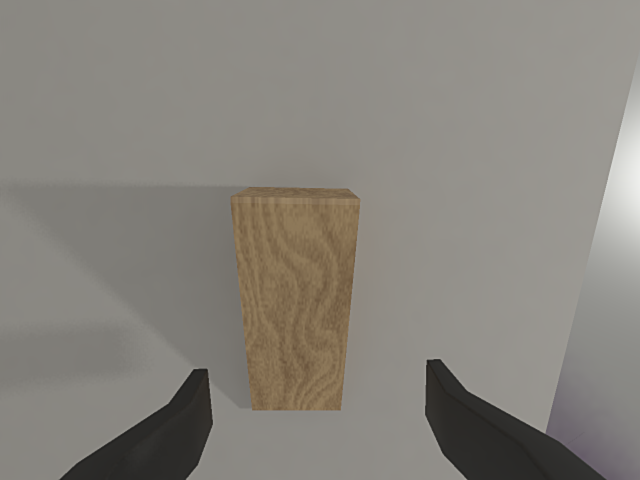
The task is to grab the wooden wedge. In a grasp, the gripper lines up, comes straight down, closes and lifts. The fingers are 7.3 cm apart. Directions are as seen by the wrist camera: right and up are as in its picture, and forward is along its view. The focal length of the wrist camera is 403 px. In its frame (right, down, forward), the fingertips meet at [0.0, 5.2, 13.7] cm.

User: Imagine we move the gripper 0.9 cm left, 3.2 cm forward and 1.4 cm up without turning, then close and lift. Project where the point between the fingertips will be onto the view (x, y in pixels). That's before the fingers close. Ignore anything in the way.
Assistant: [297, 329]

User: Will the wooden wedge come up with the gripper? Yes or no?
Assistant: Yes

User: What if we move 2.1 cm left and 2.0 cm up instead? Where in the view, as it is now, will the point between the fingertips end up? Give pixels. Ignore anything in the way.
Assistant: [256, 333]

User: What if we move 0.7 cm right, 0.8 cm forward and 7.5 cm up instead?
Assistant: [338, 176]

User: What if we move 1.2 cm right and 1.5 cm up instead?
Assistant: [353, 347]

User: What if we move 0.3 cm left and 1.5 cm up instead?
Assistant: [309, 347]
